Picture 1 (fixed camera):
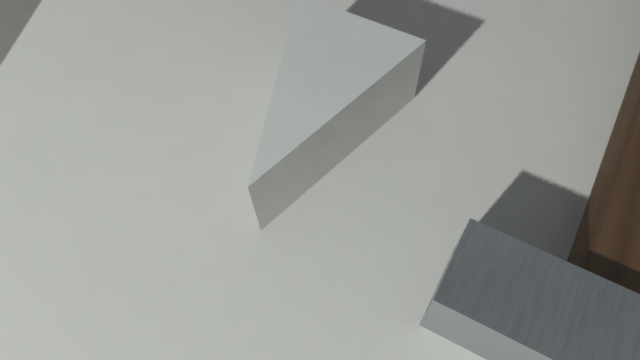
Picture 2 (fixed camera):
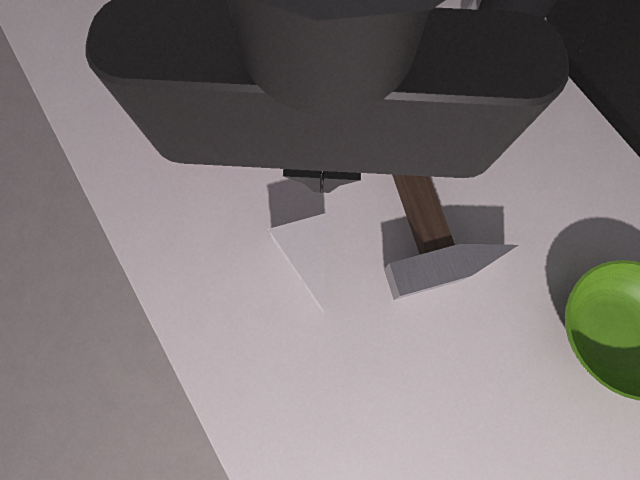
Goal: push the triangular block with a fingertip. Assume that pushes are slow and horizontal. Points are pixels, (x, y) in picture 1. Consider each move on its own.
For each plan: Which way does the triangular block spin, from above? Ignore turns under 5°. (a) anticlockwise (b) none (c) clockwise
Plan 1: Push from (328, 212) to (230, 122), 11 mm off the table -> c
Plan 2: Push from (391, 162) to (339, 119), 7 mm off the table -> b
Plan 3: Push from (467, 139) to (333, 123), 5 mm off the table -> b
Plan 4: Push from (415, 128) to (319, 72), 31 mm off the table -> b
